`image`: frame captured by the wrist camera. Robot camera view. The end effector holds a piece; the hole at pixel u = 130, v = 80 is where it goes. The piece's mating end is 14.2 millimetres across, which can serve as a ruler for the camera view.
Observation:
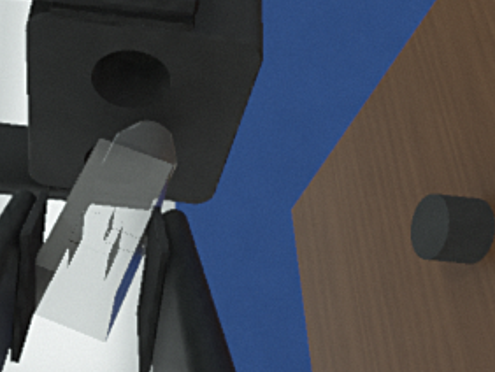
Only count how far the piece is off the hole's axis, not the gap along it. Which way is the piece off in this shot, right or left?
It's off to the right.
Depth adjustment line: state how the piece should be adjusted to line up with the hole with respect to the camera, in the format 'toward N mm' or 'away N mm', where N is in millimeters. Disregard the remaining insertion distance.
toward 12.1 mm
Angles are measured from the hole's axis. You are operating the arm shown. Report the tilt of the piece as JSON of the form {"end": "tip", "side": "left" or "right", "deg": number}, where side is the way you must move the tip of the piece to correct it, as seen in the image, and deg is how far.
{"end": "tip", "side": "left", "deg": 16.3}
